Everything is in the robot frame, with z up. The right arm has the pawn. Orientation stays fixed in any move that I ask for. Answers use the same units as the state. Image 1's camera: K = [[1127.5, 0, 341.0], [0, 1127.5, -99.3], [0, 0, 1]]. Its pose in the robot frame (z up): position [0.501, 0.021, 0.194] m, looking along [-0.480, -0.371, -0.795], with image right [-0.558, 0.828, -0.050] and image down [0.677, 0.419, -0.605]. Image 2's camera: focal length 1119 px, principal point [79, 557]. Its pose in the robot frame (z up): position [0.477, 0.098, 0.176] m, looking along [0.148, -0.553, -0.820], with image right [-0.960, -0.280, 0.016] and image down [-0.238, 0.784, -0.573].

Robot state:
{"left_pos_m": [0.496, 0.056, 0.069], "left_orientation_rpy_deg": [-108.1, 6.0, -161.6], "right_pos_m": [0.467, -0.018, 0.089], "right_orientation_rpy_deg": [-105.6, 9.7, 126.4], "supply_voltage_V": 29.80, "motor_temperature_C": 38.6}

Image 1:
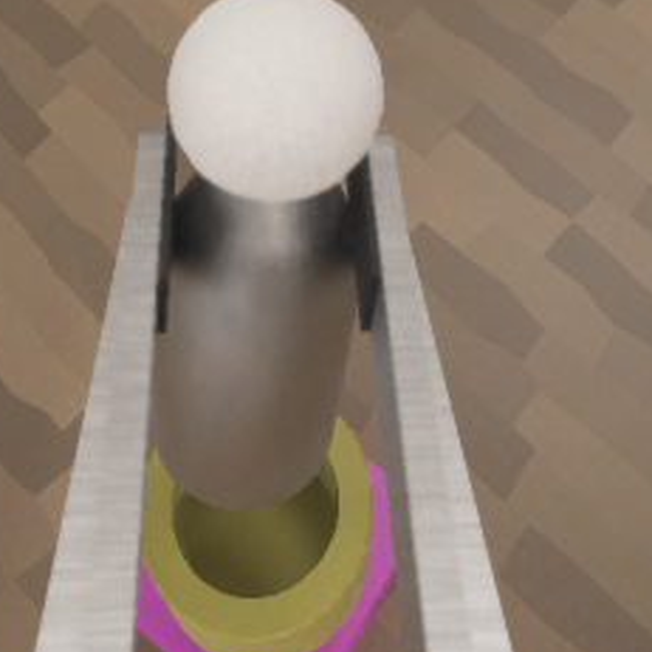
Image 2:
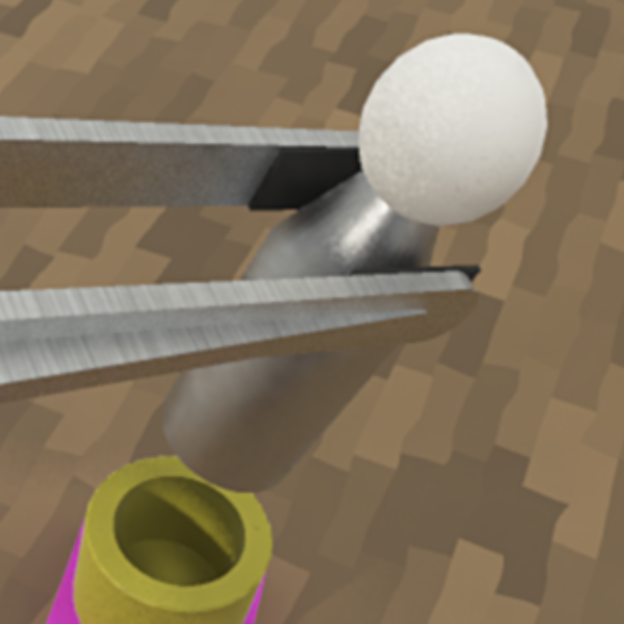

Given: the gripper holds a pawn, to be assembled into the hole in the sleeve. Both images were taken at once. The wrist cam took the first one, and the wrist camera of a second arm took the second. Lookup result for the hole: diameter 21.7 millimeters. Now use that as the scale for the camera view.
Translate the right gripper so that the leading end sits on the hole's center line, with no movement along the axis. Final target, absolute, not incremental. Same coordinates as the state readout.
[0.470, -0.016, 0.089]

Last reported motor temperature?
38.6 C
